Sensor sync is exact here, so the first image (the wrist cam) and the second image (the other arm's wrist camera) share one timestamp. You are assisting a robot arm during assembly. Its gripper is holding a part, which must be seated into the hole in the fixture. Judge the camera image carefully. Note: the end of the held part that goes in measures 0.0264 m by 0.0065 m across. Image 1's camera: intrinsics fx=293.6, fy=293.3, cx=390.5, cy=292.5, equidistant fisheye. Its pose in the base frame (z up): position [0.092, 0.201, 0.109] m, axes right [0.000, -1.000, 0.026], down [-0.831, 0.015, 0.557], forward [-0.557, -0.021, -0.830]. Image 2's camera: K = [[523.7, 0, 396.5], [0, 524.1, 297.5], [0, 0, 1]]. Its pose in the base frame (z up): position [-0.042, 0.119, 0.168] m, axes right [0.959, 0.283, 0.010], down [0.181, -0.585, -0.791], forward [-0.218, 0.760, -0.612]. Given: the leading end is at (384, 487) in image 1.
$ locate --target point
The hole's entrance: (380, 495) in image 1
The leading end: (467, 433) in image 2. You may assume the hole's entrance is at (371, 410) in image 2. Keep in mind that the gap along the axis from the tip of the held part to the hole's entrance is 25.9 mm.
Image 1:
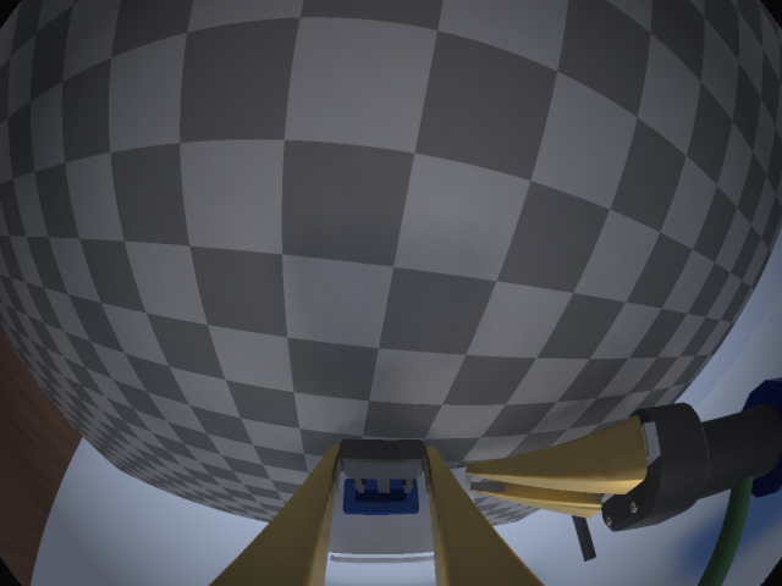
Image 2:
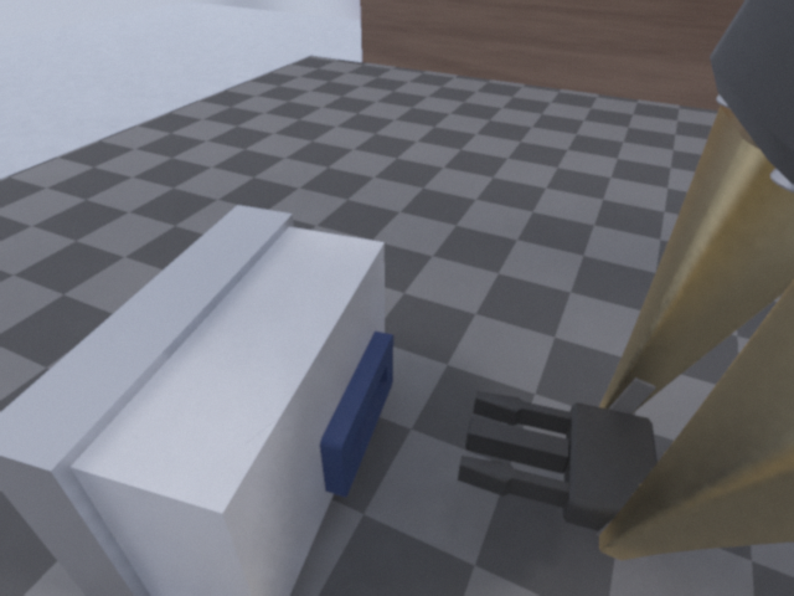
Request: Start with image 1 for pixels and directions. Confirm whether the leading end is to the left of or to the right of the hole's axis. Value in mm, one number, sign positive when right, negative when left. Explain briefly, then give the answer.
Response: Leading end at (384, 487), hole at (380, 495)
Gap along the axis ≈ 25.9 mm
Pushed straight in, it lands at (385, 500)
Its miss has a component of 3.9 px right
Scale that way ≈ 1.85 px/mm
Offset = 3.9 / 1.85 = 2.1 mm
Final answer: 2.1
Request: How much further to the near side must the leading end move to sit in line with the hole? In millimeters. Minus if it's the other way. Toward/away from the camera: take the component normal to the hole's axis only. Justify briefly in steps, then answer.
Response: Image 1: leading end at (384, 487), hole at (380, 495)
Image 2: leading end at (467, 433), hole at (371, 410)
Let g be the gap along the axis, d the offset away from image 1's camera, and s the offset to the right in image 1
s ≈ 2.1 mm
In image 1 it looks 4.2 mm out along the axis: 0.29 g + 0.96 d - 0.02 s = 4.2
In image 2 it looks 24.4 mm out along the axis: 0.98 g + 0.18 d - 0.13 s = 24.4
Solving: g = 25.8 mm, d = -3.4 mm
Final answer: -3.4
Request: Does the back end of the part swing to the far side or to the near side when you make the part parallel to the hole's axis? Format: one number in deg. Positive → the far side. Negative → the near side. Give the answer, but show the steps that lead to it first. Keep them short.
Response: Leading end at (384, 487)
30 mm back along its center line: (382, 463)
If it were straight, that would be at (382, 463)
The difference has a component of 0.0 px to the far side
At about 2.27 px/mm, that's 0.0 / 2.27 = 0.0 mm
Its back end leans asin(0.0 / 30) = 0° that way
Final answer: 0
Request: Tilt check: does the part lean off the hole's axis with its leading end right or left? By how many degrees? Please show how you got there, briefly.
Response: Leading end at (384, 487)
30 mm back along its center line: (382, 463)
If it were straight, that would be at (382, 463)
The difference has a component of 0.0 px right
At about 2.61 px/mm, that's 0.0 / 2.61 = 0.0 mm
Its back end leans asin(0.0 / 30) = 0° that way
Final answer: 0°
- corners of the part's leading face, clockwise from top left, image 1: (359, 480), (409, 480), (410, 492), (358, 492)
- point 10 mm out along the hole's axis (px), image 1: (380, 490)
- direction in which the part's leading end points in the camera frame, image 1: [0.00, 0.83, 0.56]
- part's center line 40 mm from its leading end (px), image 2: (639, 474)
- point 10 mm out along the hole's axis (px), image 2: (407, 419)
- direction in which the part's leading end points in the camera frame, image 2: [-0.96, -0.18, 0.22]
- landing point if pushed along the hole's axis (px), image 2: (368, 409)
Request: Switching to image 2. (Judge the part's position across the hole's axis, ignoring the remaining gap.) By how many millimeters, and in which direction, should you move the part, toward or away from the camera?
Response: 4.0 mm away from the camera
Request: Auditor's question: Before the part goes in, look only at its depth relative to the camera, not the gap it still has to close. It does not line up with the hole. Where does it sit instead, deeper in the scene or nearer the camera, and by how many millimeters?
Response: Nearer the camera, 4.0 mm
